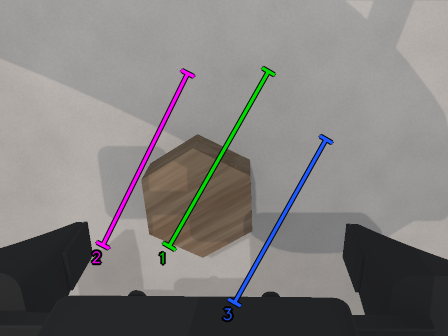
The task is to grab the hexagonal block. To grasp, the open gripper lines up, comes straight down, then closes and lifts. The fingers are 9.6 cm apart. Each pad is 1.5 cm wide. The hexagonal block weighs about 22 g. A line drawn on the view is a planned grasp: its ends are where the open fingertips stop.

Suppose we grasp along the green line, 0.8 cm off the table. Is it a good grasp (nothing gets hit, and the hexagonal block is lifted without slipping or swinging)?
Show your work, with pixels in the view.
Open fingertips: (169, 246) and (268, 71)
Way in: clear.
The fingers overlap it by 1.1 cm from their tips.
Width at the pads: 4.6 cm
Once gripped, the pads press on it head-on.
Weight: about 22 g
Center of mass: (200, 196), 0.1 cm horizontally from the middle of where it's gripped
The pads can hold that.
Answer: Yes.
